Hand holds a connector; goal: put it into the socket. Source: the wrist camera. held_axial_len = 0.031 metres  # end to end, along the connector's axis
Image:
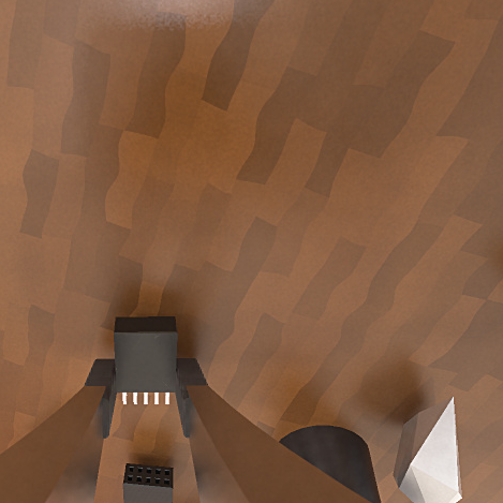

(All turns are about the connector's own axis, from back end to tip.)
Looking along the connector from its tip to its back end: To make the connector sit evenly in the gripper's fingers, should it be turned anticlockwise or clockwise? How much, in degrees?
0.0 degrees
